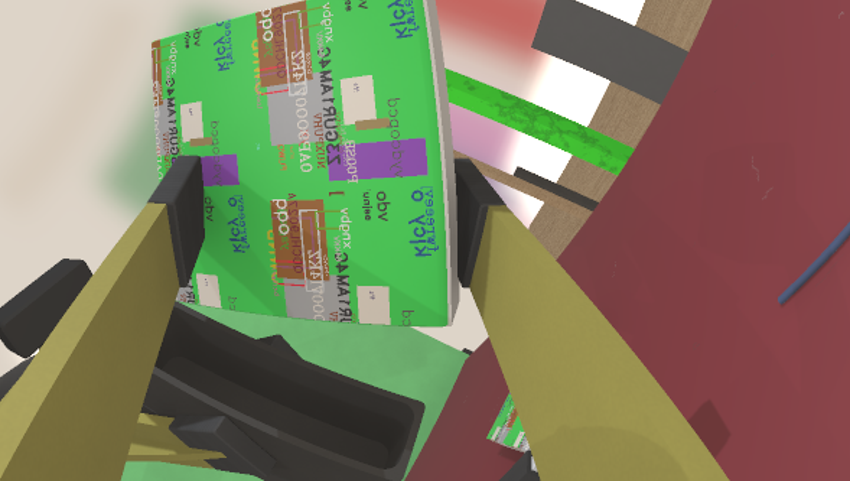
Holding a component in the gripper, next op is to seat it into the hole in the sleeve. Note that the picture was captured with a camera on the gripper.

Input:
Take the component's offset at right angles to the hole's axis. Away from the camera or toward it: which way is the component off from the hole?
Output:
away

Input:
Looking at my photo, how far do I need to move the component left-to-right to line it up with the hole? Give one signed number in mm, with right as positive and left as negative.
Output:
-8 mm

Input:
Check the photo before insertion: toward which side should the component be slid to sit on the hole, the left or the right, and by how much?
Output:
The left, 8 mm

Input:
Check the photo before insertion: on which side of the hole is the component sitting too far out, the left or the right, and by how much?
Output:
The right, 8 mm

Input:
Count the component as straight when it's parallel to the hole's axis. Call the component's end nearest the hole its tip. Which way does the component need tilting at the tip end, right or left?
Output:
Left

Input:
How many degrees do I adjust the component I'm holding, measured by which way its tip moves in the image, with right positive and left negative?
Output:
-12°

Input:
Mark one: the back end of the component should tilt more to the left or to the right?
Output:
right

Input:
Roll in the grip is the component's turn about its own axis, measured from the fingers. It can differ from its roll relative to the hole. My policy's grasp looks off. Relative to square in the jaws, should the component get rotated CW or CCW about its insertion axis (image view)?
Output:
CCW

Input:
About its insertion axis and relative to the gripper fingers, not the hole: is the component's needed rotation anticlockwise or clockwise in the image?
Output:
anticlockwise

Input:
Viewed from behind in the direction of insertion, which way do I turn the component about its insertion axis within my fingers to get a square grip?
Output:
Anticlockwise

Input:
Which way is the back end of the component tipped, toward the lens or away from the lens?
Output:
Away from the lens

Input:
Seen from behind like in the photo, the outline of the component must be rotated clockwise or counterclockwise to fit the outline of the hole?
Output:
counterclockwise

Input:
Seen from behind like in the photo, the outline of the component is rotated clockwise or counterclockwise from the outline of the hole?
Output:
clockwise
